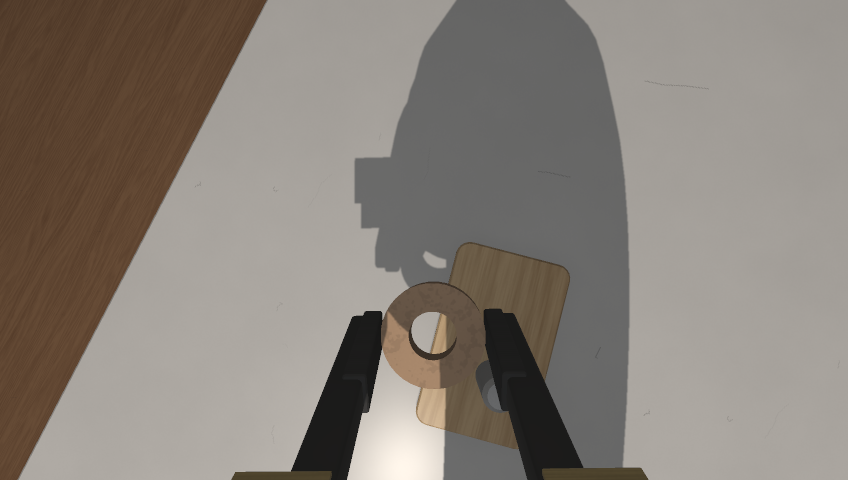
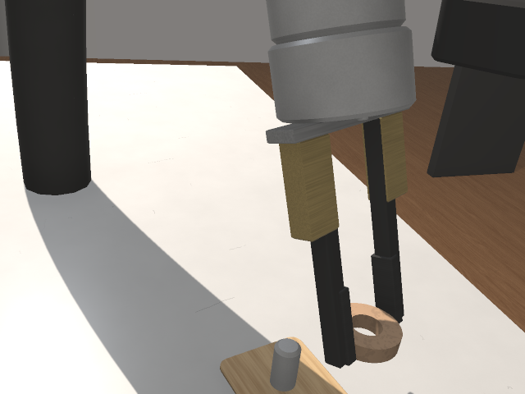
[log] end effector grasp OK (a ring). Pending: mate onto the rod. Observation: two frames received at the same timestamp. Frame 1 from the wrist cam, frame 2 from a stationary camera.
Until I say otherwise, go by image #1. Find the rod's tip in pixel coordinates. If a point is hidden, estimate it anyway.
(500,396)
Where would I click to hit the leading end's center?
(434,330)
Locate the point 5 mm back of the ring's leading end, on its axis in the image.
(433,333)
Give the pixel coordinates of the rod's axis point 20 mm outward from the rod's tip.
(510,416)
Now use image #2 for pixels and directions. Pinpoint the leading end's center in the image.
(362,338)
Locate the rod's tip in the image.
(288,345)
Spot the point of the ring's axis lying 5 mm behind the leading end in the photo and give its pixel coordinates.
(364,331)
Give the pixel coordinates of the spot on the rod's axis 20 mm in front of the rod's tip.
(292,317)
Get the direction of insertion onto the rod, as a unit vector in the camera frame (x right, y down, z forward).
[-0.10, 0.88, 0.46]
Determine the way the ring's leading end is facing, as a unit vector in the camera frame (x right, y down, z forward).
[-0.15, 0.90, 0.42]
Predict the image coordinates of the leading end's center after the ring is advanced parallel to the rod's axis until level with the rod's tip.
(359,351)
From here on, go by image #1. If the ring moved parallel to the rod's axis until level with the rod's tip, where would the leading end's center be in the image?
(433,326)
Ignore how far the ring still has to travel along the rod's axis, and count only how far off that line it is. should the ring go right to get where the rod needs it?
yes
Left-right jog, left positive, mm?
-18 mm
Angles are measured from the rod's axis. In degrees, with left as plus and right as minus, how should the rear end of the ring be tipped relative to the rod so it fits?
-4°
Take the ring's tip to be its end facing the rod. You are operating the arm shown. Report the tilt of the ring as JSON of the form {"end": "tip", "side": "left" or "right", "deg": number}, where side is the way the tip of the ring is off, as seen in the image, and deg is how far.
{"end": "tip", "side": "right", "deg": 4}
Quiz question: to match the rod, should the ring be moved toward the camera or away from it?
Away from it
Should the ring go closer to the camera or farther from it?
Farther
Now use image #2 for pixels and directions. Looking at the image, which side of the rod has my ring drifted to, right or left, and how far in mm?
Right, 40 mm
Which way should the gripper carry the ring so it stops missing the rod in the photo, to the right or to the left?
It should carry it to the left.
